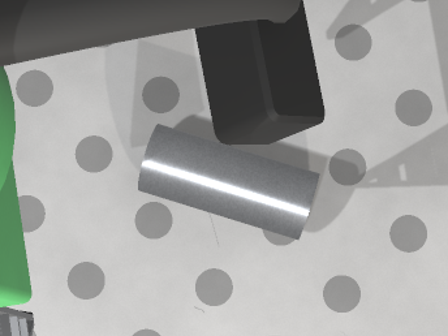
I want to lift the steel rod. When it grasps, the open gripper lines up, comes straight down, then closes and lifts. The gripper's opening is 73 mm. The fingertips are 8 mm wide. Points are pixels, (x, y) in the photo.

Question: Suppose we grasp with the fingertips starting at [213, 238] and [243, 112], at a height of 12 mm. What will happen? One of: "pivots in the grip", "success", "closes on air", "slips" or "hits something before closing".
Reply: success
